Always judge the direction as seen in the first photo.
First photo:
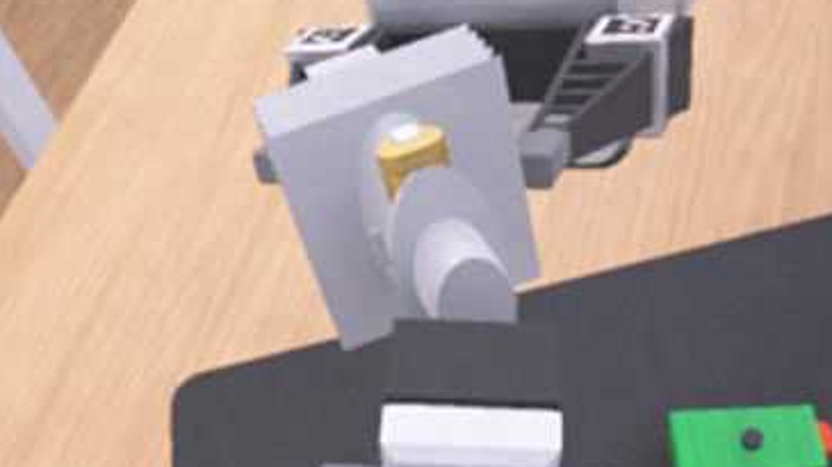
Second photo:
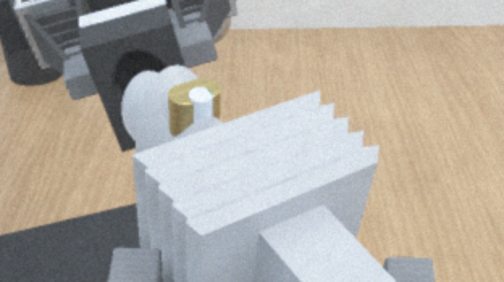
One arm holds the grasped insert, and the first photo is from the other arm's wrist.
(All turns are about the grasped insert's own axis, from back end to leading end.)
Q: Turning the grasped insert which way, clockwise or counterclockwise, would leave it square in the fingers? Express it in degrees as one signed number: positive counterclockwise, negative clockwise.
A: -5
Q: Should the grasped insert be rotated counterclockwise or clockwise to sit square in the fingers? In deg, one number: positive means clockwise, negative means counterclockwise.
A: 5
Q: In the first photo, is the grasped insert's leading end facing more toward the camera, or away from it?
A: toward
